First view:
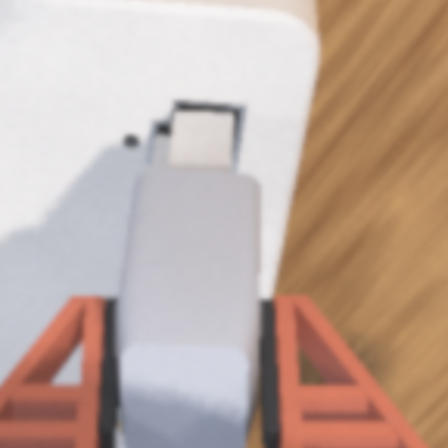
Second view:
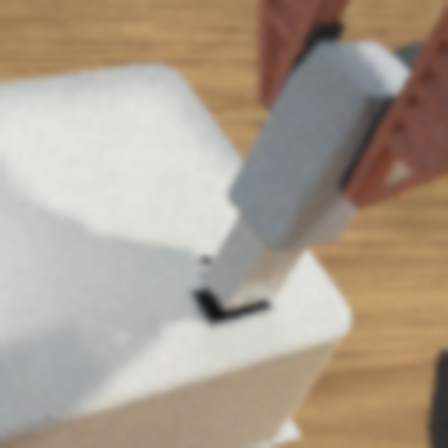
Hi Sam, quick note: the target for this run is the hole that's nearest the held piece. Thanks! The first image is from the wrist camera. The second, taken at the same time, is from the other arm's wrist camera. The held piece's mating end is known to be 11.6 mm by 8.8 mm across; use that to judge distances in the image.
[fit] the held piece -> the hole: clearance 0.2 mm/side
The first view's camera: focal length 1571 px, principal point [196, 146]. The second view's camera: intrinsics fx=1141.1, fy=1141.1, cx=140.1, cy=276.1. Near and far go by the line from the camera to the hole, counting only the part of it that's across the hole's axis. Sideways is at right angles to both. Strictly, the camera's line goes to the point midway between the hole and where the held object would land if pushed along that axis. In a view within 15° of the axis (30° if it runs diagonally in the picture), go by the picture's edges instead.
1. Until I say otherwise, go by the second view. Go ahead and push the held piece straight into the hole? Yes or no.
No. Swing the held piece's rear end 3.6 deg left and 10.3 deg closer to the camera, pivoting on its tip. Turn it 5.4 deg clockwise, as seen from its rear end. Move the held piece 0.7 mm closer to the camera. Then push it straight in.
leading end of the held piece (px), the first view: [203, 154]
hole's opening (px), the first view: [204, 145]
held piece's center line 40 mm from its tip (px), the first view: [185, 386]
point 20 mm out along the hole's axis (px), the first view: [205, 273]
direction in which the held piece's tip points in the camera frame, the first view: [0.05, -0.54, 0.84]
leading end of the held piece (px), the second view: [239, 288]
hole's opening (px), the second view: [231, 299]
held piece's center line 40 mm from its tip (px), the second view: [364, 81]
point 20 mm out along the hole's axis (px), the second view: [274, 214]
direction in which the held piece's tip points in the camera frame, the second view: [-0.37, 0.71, 0.60]
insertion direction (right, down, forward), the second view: [-0.26, 0.64, 0.73]
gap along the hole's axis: 2.3 mm
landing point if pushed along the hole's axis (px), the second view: [234, 298]
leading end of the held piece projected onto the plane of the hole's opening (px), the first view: [203, 140]
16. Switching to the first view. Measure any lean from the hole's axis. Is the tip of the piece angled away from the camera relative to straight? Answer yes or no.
yes
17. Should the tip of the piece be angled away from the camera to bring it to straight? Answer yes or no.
no
